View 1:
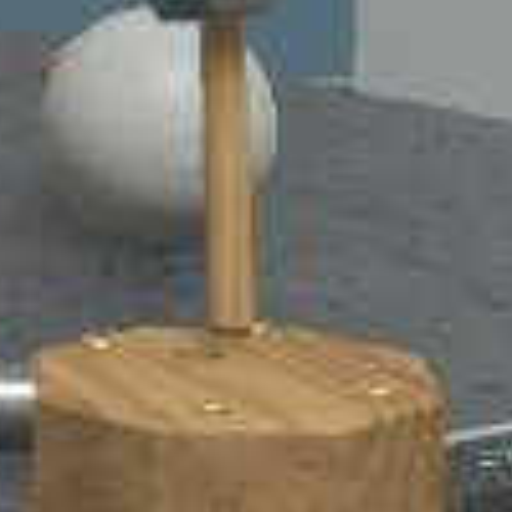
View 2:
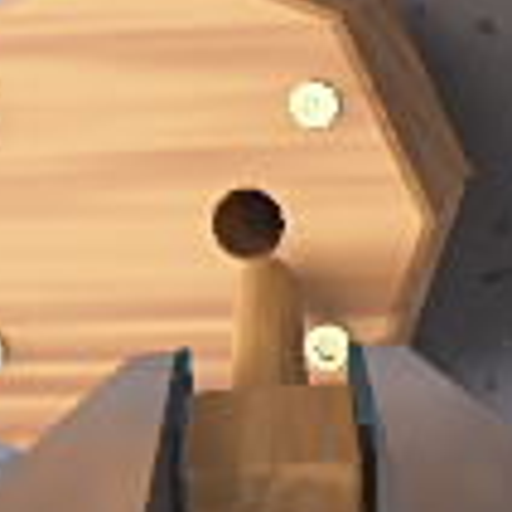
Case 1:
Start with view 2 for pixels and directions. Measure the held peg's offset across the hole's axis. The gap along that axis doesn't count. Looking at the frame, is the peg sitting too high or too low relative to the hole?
Too low

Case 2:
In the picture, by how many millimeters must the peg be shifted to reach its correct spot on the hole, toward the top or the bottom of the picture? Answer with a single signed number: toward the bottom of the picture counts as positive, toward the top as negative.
-6.0 mm

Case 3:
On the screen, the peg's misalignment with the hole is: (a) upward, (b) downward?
(b) downward

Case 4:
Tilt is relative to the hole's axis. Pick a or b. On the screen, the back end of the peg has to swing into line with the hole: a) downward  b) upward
b

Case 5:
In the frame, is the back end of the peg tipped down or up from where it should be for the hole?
down

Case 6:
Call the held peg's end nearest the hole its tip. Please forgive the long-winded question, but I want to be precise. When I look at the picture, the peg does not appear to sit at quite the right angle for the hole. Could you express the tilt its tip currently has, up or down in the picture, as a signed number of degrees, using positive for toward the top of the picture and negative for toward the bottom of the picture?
+2°

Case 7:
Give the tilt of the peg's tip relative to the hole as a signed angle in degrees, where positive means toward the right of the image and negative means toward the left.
-12°

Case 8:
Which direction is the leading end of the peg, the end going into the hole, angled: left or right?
left

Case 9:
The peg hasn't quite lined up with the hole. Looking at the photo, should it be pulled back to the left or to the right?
It should be pulled back to the left.

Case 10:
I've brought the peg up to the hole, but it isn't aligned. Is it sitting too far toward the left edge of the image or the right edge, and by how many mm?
The right edge, 2.4 mm

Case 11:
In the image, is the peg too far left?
No
